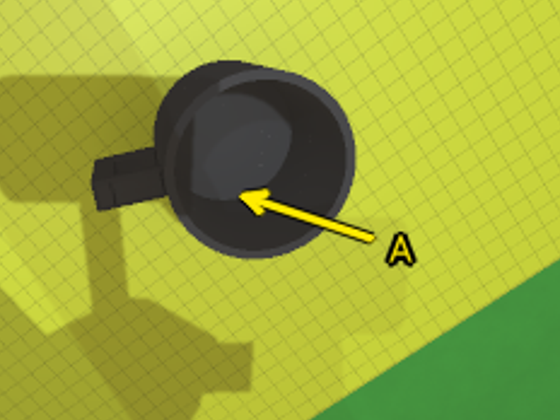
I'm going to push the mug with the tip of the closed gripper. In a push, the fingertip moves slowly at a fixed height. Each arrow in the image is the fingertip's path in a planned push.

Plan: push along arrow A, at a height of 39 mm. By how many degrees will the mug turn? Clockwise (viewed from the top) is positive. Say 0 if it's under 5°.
26

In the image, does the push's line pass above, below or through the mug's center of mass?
Below it

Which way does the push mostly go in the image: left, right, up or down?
left

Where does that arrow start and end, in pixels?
From (370, 238) to (244, 196)
